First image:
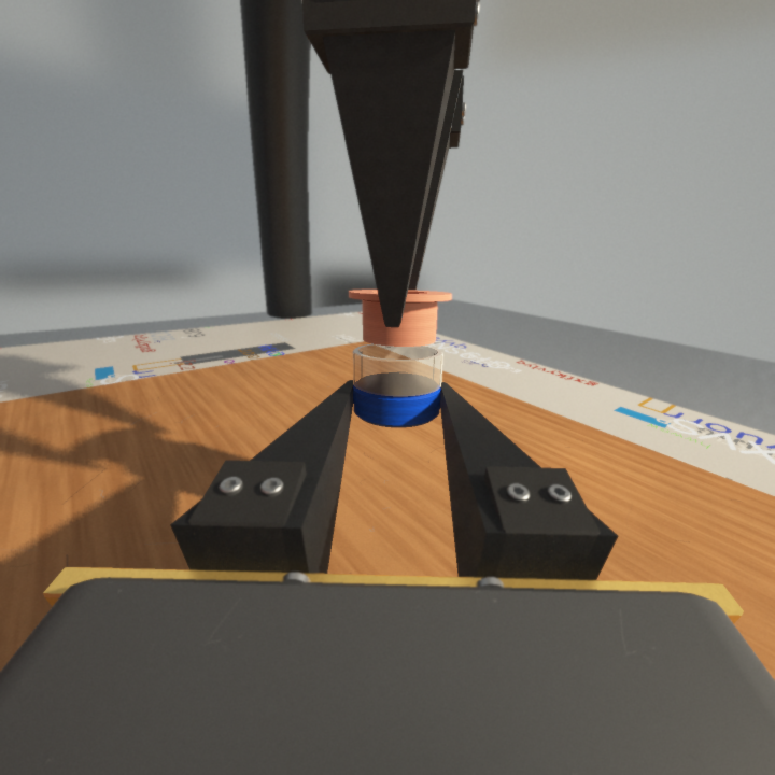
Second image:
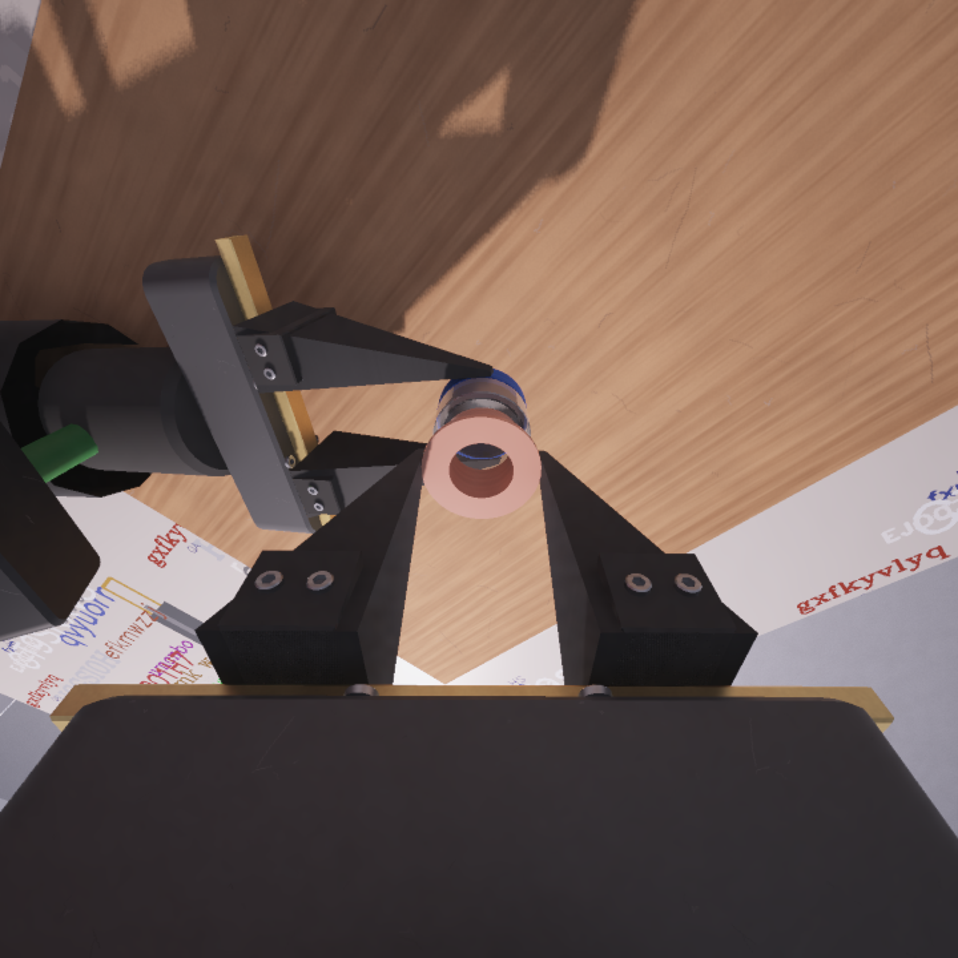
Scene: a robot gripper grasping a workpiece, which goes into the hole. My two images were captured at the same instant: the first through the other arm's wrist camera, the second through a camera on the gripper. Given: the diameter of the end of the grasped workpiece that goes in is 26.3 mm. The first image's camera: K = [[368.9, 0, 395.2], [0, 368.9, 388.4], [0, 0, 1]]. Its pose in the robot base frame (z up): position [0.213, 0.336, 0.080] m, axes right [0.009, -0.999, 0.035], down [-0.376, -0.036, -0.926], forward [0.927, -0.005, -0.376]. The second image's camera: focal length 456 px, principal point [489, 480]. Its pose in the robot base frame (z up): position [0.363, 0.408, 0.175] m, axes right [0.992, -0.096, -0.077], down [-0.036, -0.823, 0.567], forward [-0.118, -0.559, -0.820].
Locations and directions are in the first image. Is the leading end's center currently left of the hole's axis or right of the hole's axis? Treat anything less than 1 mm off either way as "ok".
ok
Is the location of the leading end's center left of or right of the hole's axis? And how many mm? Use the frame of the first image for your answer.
0.3 mm right
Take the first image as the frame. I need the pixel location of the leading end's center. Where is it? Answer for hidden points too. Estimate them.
[399, 339]
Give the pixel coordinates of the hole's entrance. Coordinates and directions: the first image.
[398, 350]
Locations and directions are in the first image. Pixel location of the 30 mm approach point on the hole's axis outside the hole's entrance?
[400, 263]
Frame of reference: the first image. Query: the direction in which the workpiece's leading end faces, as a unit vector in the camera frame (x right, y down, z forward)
[-0.02, 0.95, 0.30]
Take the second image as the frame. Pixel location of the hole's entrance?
[482, 438]
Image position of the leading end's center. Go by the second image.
[482, 444]
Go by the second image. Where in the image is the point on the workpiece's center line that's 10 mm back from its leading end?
[481, 460]
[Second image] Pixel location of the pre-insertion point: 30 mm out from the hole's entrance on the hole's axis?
[481, 488]
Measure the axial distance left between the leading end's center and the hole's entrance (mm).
4.1
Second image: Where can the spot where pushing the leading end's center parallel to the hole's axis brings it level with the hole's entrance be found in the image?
[482, 438]
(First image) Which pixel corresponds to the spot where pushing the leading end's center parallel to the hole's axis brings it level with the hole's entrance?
[398, 350]
